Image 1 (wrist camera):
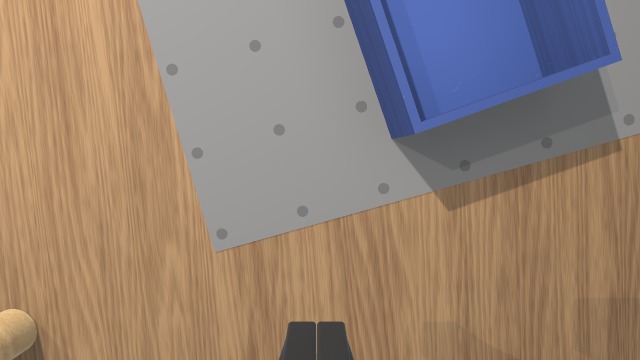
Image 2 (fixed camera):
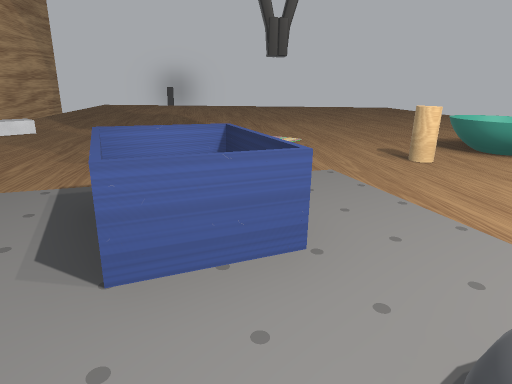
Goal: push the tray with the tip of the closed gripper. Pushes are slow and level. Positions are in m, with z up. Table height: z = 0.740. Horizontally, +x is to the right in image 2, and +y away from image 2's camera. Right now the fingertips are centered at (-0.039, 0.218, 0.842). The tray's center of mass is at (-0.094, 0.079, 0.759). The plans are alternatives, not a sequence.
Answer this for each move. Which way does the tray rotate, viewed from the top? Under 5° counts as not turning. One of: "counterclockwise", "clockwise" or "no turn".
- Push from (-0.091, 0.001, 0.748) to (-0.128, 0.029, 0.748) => clockwise
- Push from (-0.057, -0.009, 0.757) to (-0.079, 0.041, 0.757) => no turn
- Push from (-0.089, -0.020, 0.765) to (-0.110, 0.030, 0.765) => clockwise
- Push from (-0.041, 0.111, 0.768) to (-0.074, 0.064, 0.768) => clockwise
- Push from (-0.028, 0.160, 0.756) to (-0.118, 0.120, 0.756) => counterclockwise
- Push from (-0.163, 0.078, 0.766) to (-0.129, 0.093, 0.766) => clockwise
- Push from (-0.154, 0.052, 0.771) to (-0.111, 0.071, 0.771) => no turn
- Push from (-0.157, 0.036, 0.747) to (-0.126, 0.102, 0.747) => clockwise
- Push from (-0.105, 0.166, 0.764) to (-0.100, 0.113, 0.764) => no turn
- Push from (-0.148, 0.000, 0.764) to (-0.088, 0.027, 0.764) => counterclockwise
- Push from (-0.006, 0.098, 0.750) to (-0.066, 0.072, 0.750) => clockwise
